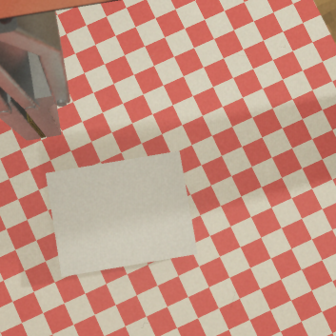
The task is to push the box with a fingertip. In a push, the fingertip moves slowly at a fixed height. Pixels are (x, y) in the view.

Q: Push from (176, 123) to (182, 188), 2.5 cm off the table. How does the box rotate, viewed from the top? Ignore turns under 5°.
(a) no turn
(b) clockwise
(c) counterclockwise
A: b
